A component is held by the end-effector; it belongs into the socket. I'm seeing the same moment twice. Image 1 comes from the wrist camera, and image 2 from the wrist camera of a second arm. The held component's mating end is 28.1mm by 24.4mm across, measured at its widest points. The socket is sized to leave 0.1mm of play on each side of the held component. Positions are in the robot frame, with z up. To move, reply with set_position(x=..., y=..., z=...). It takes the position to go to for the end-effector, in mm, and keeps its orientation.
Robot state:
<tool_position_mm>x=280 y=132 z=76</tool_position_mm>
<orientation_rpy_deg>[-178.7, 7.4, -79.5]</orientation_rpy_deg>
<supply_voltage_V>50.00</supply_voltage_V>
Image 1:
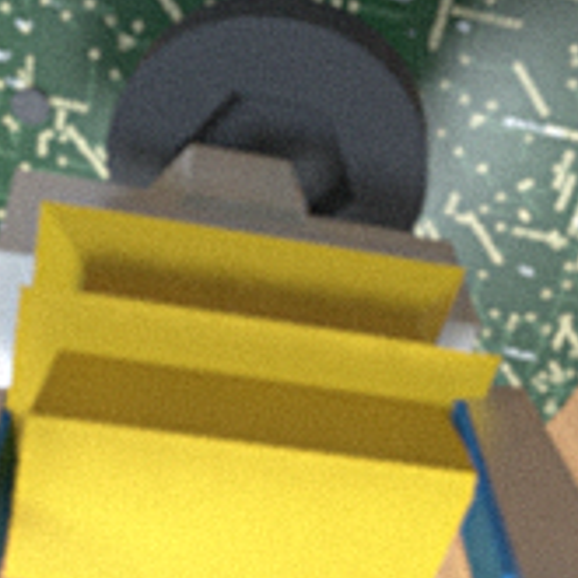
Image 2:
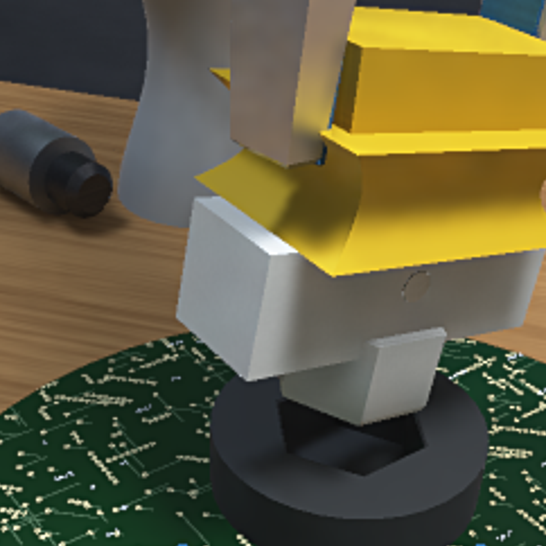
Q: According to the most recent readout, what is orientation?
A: [-178.7, 7.4, -79.5]

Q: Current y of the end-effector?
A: 132

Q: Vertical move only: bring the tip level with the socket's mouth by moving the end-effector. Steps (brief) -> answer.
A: Now at x=280 y=132 z=76
Move by x=0 y=0 z=-12
x: 280 + 0 = 280
y: 132 + 0 = 132
z: 76 - 12 = 64
Answer: set_position(x=280, y=132, z=64)

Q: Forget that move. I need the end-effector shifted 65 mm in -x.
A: set_position(x=215, y=132, z=76)
